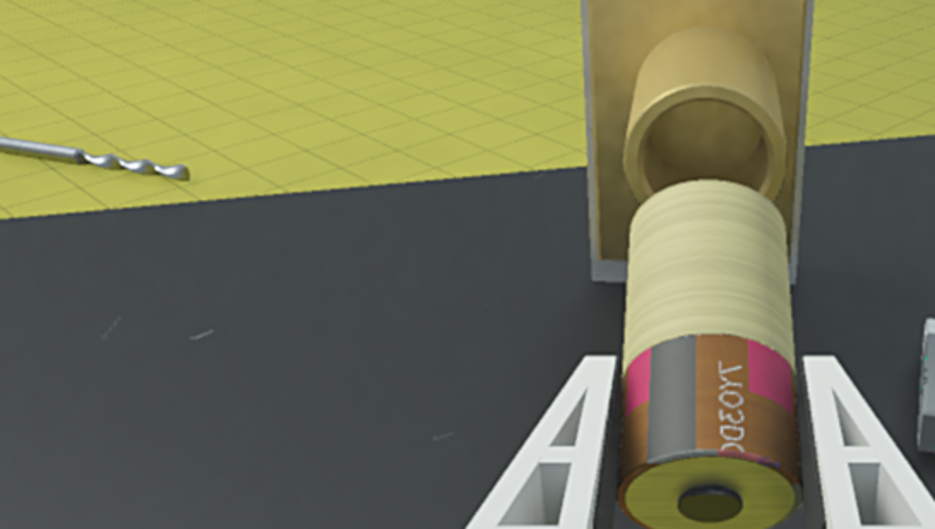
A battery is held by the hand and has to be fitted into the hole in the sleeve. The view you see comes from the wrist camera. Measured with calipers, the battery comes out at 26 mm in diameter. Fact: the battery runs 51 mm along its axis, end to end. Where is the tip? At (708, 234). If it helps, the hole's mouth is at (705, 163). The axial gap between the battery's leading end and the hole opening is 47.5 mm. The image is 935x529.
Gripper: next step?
Swing the battery's back end 21° toward the camera, pivoting on its tip. Shift the battery 0.5 mm left and 6.8 mm away from the camera. Then slide it straight in.
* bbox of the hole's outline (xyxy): [642, 103, 768, 220]
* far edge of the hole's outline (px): (705, 220)
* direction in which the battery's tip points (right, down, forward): [-0.01, -0.78, 0.62]
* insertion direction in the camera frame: [0.00, -0.51, 0.86]
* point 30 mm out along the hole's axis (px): (705, 225)
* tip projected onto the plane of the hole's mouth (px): (708, 132)
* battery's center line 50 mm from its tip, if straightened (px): (707, 408)
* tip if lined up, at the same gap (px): (704, 270)
